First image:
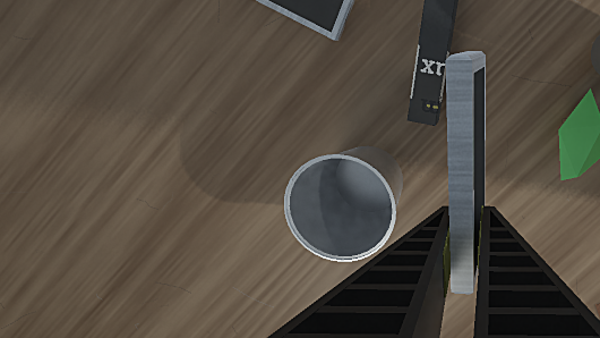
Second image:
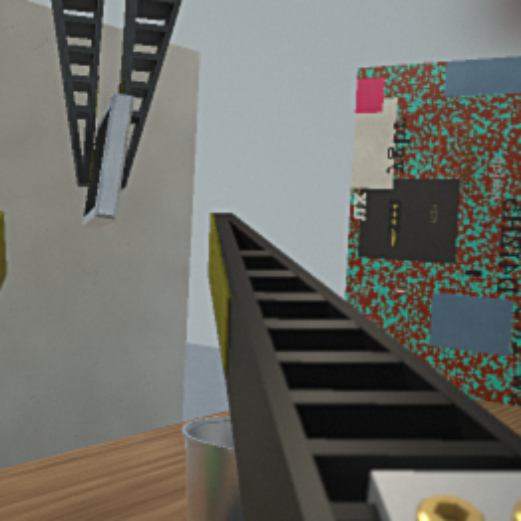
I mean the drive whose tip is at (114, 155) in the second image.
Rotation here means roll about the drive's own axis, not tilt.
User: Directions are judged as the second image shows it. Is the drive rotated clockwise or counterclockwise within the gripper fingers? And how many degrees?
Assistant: 4° clockwise

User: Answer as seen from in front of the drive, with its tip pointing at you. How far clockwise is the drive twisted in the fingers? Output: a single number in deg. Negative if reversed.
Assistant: 4

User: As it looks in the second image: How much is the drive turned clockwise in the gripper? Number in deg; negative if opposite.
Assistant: 4

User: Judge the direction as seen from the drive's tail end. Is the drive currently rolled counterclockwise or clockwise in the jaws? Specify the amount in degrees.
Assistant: 4° counterclockwise
